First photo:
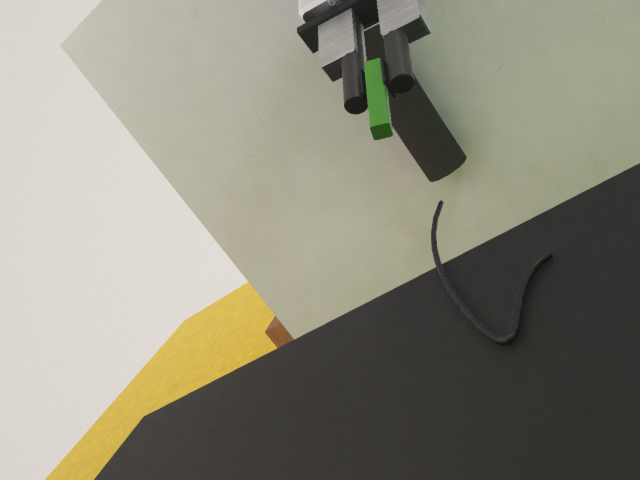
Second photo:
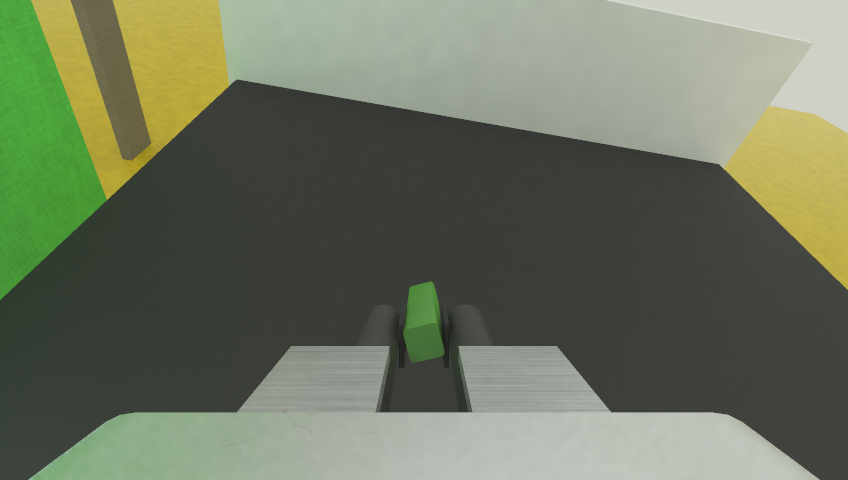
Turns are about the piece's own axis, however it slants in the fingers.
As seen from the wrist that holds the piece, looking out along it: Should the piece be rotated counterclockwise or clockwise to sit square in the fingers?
Clockwise
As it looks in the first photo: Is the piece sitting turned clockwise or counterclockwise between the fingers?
Clockwise
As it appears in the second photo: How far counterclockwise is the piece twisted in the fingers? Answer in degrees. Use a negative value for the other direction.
14.2
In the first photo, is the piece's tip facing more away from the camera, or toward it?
Toward
